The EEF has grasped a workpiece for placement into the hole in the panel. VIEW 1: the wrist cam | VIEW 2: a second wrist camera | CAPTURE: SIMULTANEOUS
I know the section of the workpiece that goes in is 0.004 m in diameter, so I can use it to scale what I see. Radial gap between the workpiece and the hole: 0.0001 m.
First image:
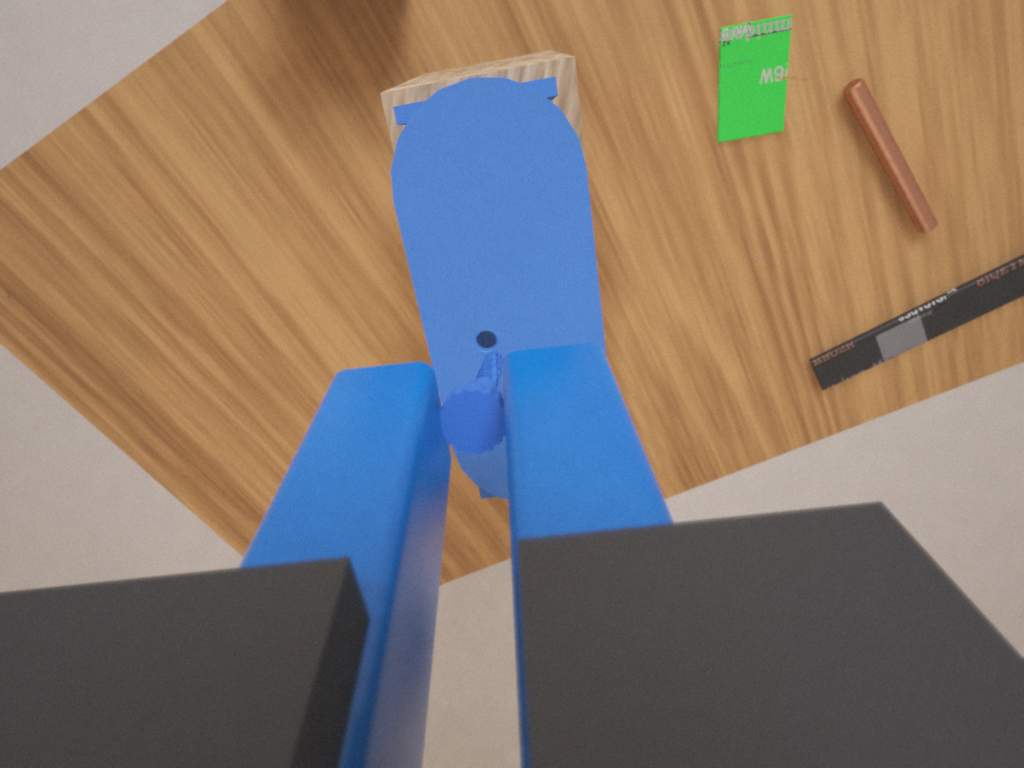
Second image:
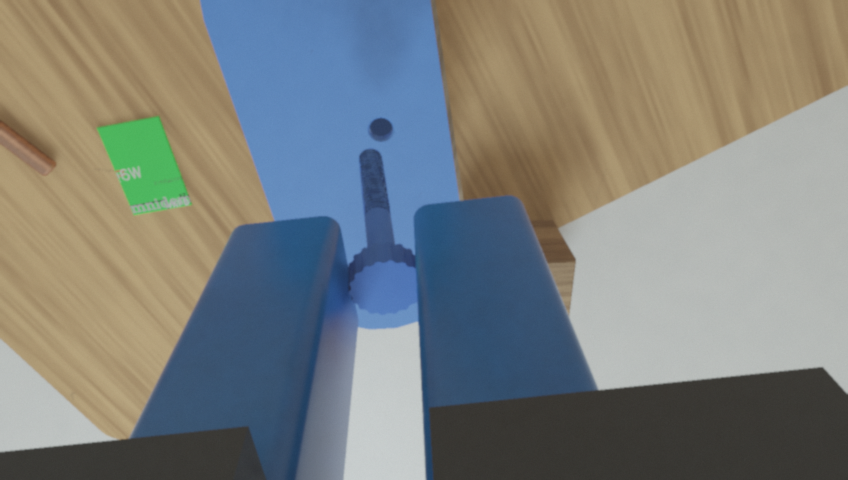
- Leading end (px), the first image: [494, 361]
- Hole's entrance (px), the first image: [486, 341]
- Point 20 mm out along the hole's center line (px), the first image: [480, 380]
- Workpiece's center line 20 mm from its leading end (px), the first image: [482, 396]
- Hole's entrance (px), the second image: [381, 129]
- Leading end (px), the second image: [370, 158]
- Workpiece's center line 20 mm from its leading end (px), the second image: [379, 234]
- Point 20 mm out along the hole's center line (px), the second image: [384, 182]
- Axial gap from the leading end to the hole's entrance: 11.2 mm
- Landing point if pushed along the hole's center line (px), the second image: [369, 130]
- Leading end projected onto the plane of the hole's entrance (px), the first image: [496, 340]
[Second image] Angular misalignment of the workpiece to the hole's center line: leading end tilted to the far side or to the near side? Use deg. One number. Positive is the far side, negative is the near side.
-6
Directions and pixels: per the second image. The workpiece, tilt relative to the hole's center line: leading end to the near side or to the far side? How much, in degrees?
6 deg to the near side
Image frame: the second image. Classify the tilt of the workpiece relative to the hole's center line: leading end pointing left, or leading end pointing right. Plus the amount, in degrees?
3 deg left
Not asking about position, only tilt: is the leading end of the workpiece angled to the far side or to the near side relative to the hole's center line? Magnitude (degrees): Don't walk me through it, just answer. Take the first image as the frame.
6 deg to the far side
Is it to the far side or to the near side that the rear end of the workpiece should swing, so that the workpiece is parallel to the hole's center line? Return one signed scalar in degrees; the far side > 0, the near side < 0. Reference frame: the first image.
6
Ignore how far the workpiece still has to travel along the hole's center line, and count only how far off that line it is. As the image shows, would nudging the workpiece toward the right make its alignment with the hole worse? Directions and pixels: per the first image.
Yes
